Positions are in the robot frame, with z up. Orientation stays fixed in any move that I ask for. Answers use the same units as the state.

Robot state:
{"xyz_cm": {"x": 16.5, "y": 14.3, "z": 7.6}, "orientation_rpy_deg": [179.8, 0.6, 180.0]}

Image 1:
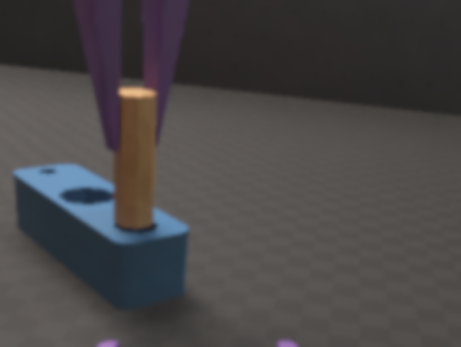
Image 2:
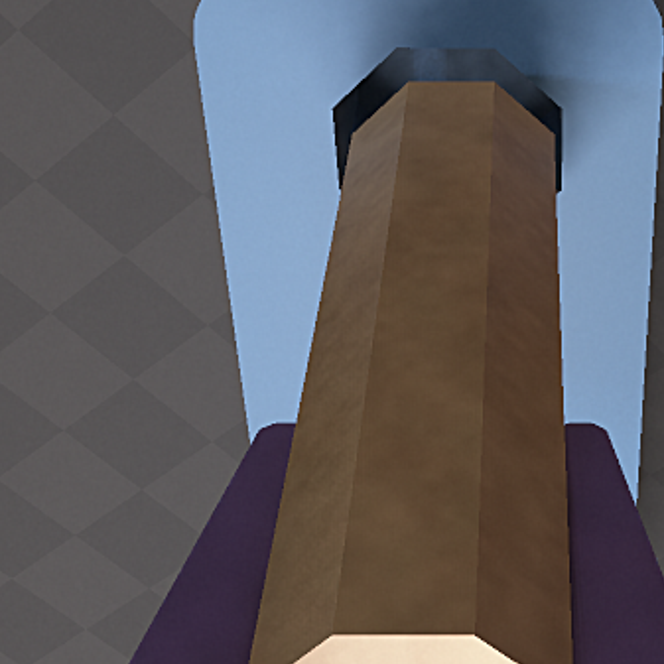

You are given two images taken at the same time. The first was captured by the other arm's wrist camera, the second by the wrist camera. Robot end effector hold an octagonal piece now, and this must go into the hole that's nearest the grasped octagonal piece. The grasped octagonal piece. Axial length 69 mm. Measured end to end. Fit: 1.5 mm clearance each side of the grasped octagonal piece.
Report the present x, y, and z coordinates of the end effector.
{"x": 16.5, "y": 14.3, "z": 7.6}

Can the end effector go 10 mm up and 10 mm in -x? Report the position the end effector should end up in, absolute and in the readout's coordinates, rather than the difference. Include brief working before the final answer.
Now at {"x": 16.5, "y": 14.3, "z": 7.6}
Move by {"x": -1.0, "y": 0.0, "z": 1.0}
x: 16.5 - 1.0 = 15.5
y: 14.3 + 0.0 = 14.3
z: 7.6 + 1.0 = 8.6
Answer: {"x": 15.5, "y": 14.3, "z": 8.6}
